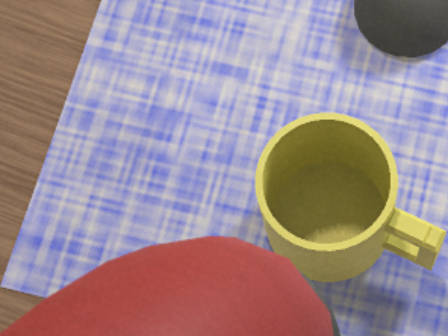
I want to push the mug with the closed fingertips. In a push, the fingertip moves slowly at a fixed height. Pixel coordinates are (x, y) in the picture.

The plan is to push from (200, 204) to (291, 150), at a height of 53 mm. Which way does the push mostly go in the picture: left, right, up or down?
right

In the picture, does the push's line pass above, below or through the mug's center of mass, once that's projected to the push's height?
Above it

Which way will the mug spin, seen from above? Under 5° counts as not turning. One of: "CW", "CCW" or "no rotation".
CW
